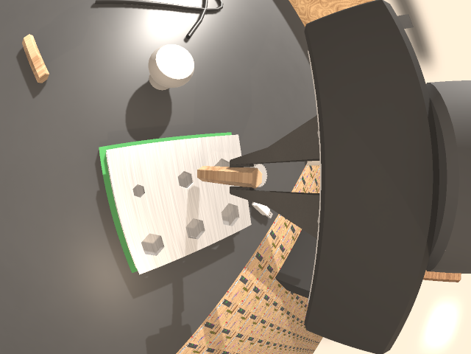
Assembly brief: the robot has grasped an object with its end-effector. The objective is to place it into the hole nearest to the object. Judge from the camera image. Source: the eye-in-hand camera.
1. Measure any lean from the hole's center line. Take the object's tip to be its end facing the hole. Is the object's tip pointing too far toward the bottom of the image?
No
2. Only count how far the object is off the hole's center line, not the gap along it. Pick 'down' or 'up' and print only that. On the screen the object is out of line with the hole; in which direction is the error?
up
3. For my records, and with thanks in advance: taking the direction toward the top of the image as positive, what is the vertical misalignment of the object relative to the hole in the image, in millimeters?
+5.7 mm
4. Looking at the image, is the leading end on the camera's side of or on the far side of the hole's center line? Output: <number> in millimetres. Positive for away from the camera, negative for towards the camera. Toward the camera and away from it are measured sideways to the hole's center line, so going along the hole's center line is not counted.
+11.2
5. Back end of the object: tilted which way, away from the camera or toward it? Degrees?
Away from the camera, 5°
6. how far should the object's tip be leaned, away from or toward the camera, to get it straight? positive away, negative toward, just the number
+5°
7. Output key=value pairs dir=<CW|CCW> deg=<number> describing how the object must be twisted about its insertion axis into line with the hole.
dir=CCW deg=11
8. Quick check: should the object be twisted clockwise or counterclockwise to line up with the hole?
counterclockwise
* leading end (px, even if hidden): (202, 173)
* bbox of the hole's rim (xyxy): [178, 171, 192, 188]
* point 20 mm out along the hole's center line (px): (196, 180)
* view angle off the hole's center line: 26 degrees
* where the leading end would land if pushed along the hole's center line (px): (196, 173)
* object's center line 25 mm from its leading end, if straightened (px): (218, 173)
